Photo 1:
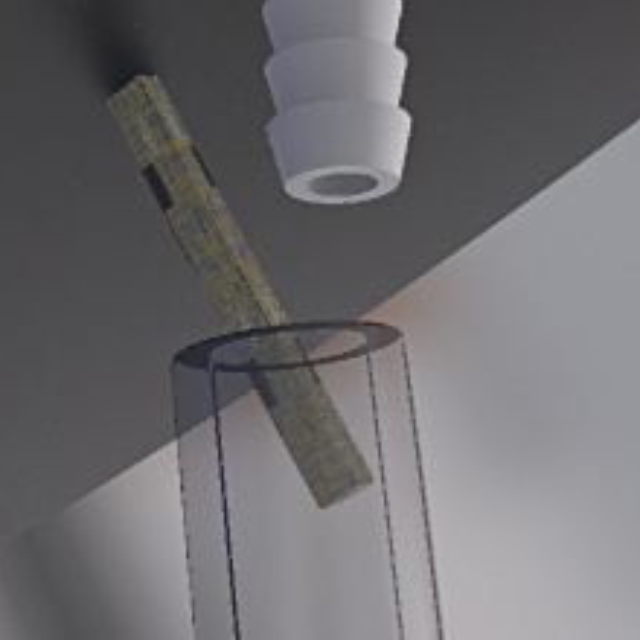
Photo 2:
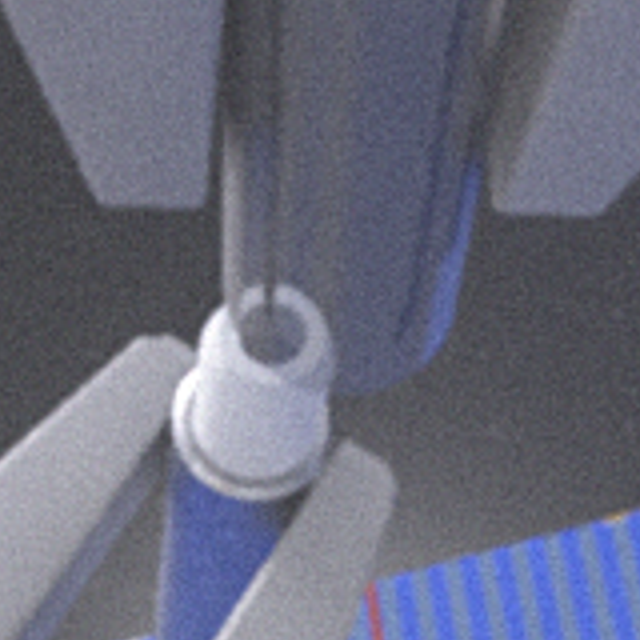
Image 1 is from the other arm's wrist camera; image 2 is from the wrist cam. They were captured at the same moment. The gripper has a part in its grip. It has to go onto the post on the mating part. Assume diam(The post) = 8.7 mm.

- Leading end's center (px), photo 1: [288, 348]
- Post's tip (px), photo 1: [342, 185]
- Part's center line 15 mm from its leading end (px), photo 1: [316, 606]
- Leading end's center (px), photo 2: [340, 291]
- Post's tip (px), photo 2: [271, 333]
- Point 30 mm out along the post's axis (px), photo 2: [315, 103]
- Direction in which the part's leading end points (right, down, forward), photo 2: [0.00, 0.52, 0.86]
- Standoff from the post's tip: 10 mm
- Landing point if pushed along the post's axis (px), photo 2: [324, 353]
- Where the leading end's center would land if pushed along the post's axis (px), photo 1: [282, 189]
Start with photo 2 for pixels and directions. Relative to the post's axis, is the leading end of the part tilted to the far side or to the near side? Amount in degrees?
Near side, 2°
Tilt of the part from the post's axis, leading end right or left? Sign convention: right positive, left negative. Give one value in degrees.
+4
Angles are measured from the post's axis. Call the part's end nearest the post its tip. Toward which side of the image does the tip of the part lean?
Right
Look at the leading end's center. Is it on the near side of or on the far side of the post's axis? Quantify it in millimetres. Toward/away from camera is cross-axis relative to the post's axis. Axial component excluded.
Near side, 1 mm
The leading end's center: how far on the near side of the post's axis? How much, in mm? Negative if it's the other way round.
+1
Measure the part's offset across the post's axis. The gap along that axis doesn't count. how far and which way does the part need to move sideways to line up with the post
3 mm left
